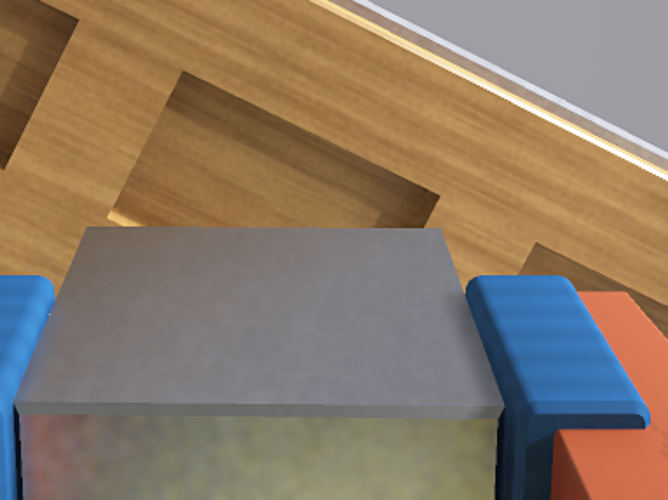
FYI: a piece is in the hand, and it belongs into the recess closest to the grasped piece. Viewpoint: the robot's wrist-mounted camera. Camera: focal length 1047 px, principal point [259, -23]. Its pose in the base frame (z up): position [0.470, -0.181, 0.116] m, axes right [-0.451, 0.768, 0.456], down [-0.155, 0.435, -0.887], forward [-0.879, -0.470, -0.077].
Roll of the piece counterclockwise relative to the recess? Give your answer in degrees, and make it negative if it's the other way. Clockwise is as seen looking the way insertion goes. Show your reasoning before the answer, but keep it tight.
Across its leading end, its midline runs from [96, 308] to [430, 311]
Matched to the recess, that would run from [113, 237] to [410, 380]
So it's rolled about 27° counterclockwise
=> 27
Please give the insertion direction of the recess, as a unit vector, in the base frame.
[-0.82, -0.57, 0.00]
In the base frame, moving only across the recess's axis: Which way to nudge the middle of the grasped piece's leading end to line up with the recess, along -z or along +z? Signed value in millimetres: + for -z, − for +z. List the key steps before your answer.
Move right ≈ 3.0 mm, along [-0.45, 0.65, 0.61]
Move farther from the camera ≈ 1.8 mm, along [-0.35, 0.50, -0.79]
z: 3.0 × 0.61 + 1.8 × -0.79 = 0.4 mm
=> -0.4
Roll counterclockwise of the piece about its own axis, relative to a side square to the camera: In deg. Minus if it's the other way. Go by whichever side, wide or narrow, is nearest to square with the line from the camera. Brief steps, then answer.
Across its leading end, its midline runs from [96, 308] to [430, 311]
Square to the camera, that would run from [96, 304] to [430, 315]
So it's rolled about 1° counterclockwise
=> 1
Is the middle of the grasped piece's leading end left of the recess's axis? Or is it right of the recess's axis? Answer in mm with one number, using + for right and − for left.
-3.0
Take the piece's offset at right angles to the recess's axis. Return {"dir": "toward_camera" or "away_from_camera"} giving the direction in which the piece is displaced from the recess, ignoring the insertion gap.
{"dir": "toward_camera"}
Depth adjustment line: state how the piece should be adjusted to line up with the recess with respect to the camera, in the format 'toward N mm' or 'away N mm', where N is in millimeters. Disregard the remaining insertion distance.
away 1.8 mm
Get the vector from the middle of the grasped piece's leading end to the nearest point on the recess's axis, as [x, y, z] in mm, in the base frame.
[-2.0, 2.9, 0.4]
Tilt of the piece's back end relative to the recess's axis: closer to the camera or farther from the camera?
farther
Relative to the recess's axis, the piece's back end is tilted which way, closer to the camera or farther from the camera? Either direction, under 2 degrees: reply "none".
farther
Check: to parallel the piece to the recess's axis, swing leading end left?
yes
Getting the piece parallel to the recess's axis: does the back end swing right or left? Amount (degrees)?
right, 5 degrees
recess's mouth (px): [275, 206]
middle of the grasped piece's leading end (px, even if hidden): [263, 310]
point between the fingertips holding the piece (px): [259, 424]
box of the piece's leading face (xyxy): [94, 229, 433, 388]
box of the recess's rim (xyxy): [106, 70, 440, 338]
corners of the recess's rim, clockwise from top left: [182, 70], [440, 195], [364, 338], [106, 218]
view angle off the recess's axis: 20 degrees
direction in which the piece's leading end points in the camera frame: [0.02, -0.19, 0.98]
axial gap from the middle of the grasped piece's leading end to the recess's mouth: 29.0 mm
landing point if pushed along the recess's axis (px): [246, 197]
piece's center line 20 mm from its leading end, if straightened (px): [284, 443]
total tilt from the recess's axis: 6 degrees
